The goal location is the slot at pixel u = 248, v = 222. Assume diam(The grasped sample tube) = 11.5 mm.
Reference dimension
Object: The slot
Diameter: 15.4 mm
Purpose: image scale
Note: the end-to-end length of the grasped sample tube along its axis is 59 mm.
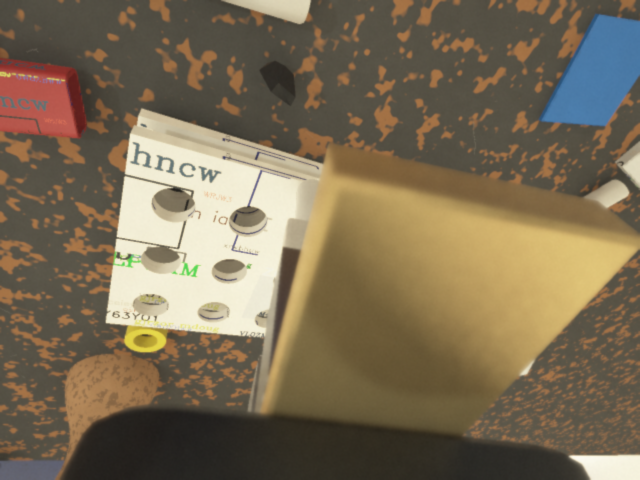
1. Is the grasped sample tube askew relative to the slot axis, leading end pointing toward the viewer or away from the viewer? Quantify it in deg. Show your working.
Leading end at (311, 191)
10 mm back along its center line: (311, 205)
If it were straight, that would be at (317, 206)
The difference has a component of 2.2 px toward the viewer
At about 2.29 px/mm, that's 2.2 / 2.29 = 1.0 mm
Its back end leans asin(1.0 / 10) = 6° that way, so its leading end points away from the viewer
Answer: away, 6°

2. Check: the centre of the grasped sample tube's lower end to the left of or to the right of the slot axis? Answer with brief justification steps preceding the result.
Leading end at (311, 191), slot at (248, 222)
Gap along the axis ≈ 3.6 mm
Pushed straight in, it lands at (310, 186)
Its miss has a component of 67.6 px to the right
Scale that way ≈ 2.56 px/mm
Offset = 67.6 / 2.56 = 26.4 mm
Answer: right

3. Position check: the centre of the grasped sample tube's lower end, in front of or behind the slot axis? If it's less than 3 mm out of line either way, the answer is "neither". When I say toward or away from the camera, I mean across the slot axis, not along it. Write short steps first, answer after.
Leading end at (311, 191), slot at (248, 222)
Gap along the axis ≈ 3.6 mm
Pushed straight in, it lands at (310, 186)
Its miss has a component of 23.5 px toward the viewer
Scale that way ≈ 2.11 px/mm
Offset = 23.5 / 2.11 = 11.1 mm
Answer: in front

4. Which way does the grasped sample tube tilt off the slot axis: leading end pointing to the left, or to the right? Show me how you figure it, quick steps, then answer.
Leading end at (311, 191)
10 mm back along its center line: (311, 205)
If it were straight, that would be at (317, 206)
The difference has a component of 4.9 px to the left
At about 2.8 px/mm, that's 4.9 / 2.8 = 1.8 mm
Its back end leans asin(1.8 / 10) = 10° that way, so its leading end points to the right
Answer: right
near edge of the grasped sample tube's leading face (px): (310, 179)
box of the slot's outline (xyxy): [228, 206, 267, 236]
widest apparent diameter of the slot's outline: 39 px
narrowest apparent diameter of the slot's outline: 31 px
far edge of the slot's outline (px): (252, 236)
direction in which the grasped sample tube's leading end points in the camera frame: [0.00, -0.59, 0.81]
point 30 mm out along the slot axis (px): (252, 275)
